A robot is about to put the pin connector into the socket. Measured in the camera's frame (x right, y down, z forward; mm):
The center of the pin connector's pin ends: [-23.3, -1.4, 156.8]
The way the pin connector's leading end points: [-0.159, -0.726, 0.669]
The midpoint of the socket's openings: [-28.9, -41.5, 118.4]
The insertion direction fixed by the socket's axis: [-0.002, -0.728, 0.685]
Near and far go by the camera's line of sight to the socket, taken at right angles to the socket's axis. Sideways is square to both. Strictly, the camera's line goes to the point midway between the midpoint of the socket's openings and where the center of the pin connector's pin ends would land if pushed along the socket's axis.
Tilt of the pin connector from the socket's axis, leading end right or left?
Left
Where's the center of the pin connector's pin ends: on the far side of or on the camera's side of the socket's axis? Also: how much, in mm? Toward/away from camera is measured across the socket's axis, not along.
51.5 mm to the far side
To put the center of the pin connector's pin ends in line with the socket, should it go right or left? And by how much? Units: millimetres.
21.4 mm left
